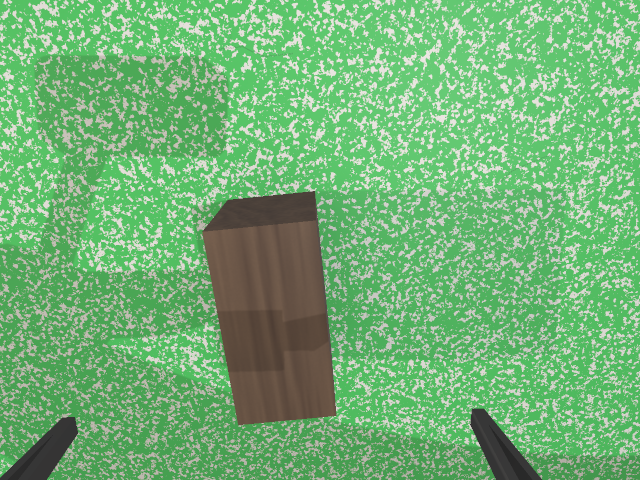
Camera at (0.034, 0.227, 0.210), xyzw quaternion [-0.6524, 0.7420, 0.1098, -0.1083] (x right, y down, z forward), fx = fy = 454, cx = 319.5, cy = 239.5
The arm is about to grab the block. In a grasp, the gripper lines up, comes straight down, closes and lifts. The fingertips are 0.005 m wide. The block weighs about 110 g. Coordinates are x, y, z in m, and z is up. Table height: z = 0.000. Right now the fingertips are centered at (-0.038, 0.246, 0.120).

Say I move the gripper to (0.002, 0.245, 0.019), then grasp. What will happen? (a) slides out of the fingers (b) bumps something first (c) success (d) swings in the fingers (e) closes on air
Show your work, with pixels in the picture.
Open fingertips: (170, 181) and (392, 178)
Their height above the table: 0.019 m
Way in: clear.
Between the pads: nothing. They close 0.007 m to the side of it.
Answer: e

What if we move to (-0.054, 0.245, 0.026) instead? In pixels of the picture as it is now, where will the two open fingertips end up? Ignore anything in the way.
(192, 307) and (402, 303)

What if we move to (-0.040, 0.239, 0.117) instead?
(112, 420) and (495, 412)

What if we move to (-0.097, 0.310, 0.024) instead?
(79, 401) and (274, 397)

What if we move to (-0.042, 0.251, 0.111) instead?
(77, 413) and (439, 406)
